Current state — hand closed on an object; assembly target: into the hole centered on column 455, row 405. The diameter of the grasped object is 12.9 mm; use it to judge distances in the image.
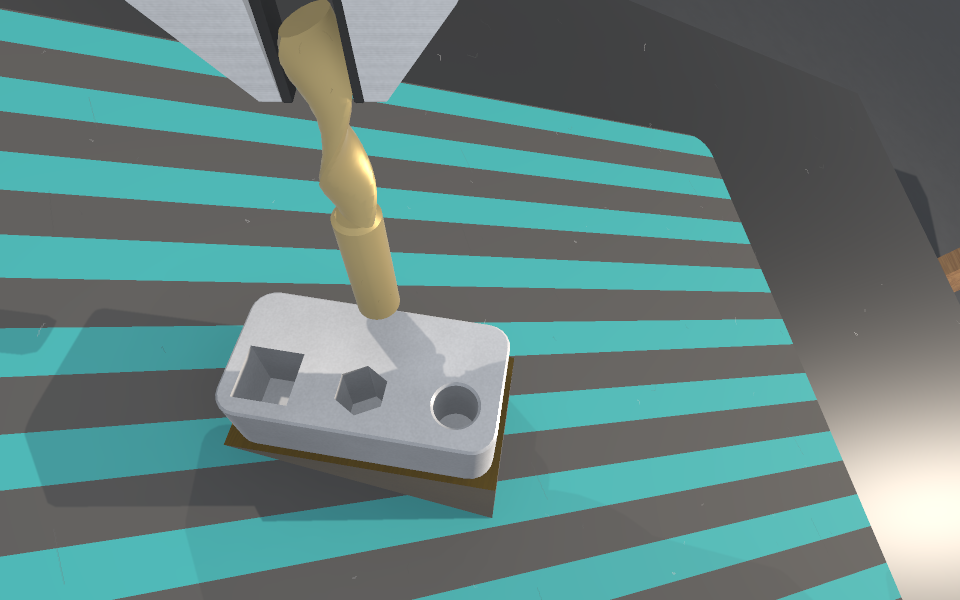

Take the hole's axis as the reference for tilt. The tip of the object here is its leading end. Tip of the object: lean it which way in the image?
Left
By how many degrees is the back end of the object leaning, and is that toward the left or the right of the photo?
2°, toward the left.
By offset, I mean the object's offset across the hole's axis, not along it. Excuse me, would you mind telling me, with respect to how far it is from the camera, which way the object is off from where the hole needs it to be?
Too far from the camera
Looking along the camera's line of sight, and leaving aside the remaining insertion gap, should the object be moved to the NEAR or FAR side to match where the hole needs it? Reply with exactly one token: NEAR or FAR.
NEAR
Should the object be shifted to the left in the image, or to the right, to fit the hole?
It should be shifted to the right.
